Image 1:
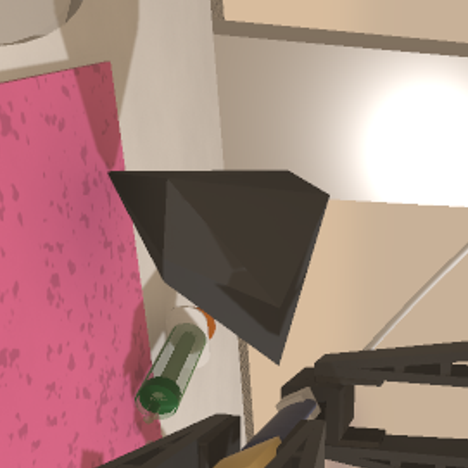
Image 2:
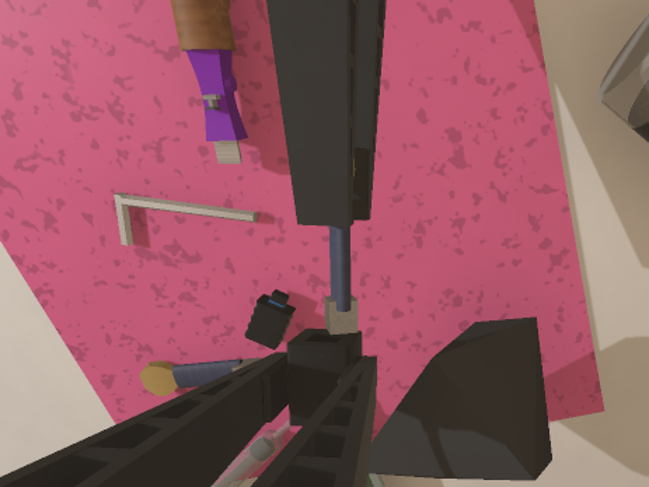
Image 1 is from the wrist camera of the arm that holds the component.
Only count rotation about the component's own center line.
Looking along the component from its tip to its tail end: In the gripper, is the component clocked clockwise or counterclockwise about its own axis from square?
clockwise
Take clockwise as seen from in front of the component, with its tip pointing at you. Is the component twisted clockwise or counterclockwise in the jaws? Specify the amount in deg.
clockwise, 26 degrees
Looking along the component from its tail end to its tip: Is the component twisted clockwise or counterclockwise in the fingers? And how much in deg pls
counterclockwise, 26 degrees
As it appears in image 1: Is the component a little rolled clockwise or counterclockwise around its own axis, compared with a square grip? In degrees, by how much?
counterclockwise, 26 degrees
